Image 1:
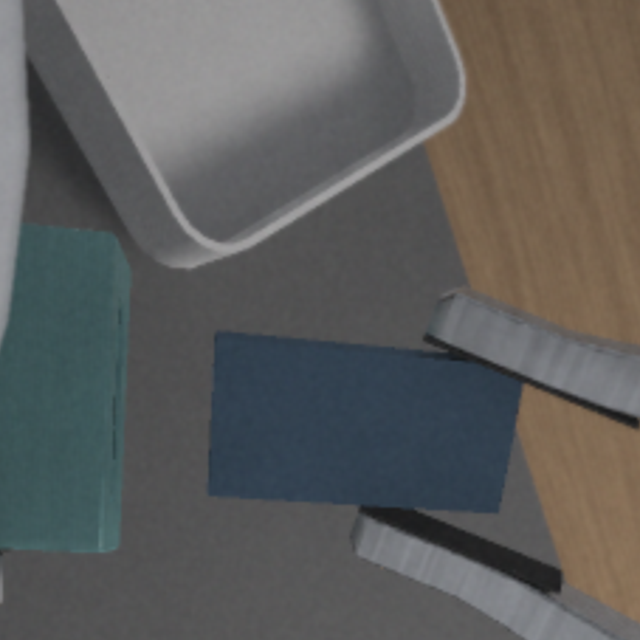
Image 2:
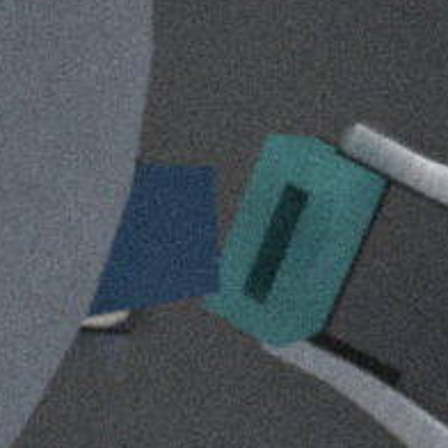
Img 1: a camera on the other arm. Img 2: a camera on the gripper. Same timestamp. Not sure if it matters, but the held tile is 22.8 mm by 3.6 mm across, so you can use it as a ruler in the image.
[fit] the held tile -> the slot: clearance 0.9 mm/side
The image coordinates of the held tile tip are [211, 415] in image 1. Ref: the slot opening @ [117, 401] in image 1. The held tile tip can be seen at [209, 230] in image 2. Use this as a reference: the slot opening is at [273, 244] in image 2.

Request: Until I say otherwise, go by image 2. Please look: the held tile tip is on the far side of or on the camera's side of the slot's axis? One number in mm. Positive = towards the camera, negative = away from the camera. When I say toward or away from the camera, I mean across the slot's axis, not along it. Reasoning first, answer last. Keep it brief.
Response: Image 2: tip at [209, 230], slot at [273, 244]
Image 1: tip at [211, 415], slot at [117, 401]
Let g be the gap along the axis, d the offset away from image 2's camera, and s the offset downward in image 2
s ≈ -4.4 mm
In image 2 it looks 10.7 mm out along the axis: 0.49 g + 0.87 d + 0.02 s = 10.7
In image 1 it looks 12.3 mm out along the axis: 0.99 g + 0.1 d - 0.06 s = 12.3
Solving: g = 11.6 mm, d = 5.9 mm
Final answer: -5.9
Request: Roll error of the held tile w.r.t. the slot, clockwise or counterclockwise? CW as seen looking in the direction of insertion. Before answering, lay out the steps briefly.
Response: Across its tip, its midline runs from [206, 166] to [212, 291]
Matched to the slot, that would run from [230, 173] to [189, 284]
So it's rolled about 26° counterclockwise
Final answer: counterclockwise
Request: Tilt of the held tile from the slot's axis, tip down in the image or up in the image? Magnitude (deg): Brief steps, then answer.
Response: Tip at [209, 230]
20 mm back along its center line: [136, 235]
If it were straight, that would be at [140, 238]
The difference has a component of 2.8 px up in the image
At about 6.32 px/mm, that's 2.8 / 6.32 = 0.4 mm
Its rear end leans asin(0.4 / 20) = 1° that way, so its tip points down in the image
Final answer: down, 1°
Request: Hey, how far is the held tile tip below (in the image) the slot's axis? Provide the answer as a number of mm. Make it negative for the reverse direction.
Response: -4.4
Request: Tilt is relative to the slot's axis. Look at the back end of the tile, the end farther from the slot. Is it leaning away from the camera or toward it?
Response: Away
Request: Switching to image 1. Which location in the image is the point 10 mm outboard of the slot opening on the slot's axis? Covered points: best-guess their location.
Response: [197, 408]
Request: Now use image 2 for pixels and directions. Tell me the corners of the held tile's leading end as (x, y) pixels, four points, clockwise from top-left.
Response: [197, 166], [214, 166], [220, 292], [204, 291]
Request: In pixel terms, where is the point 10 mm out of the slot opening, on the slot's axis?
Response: [246, 249]
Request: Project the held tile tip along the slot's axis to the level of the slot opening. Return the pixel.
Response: [242, 226]
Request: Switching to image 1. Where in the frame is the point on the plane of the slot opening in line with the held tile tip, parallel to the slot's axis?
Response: [123, 408]
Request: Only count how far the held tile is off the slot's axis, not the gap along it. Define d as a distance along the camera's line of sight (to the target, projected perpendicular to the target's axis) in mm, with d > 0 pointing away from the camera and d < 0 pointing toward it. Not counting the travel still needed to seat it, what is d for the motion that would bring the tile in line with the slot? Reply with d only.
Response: -7.3
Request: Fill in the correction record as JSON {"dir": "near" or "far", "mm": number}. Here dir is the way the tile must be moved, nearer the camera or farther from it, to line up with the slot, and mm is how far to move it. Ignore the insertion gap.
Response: {"dir": "near", "mm": 7.3}
